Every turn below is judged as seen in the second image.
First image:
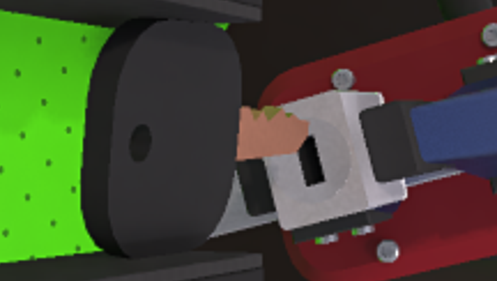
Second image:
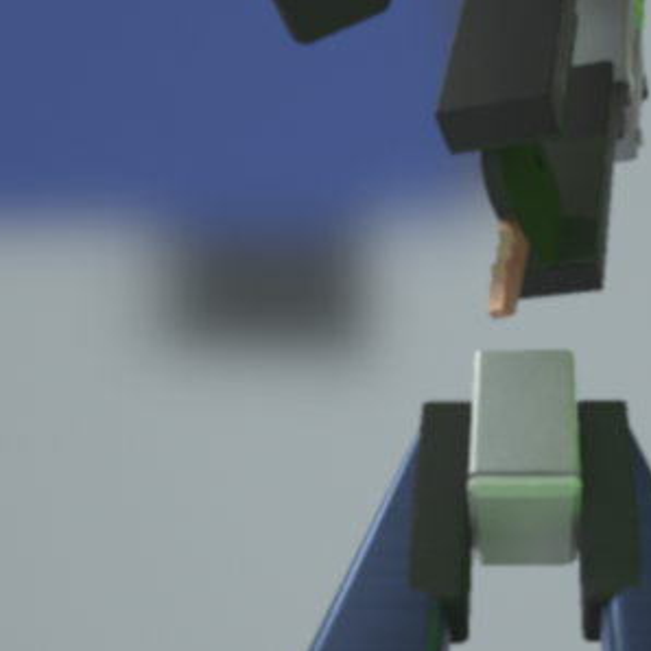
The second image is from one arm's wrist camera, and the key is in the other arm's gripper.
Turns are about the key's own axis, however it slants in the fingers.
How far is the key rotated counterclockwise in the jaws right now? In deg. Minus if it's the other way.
+8
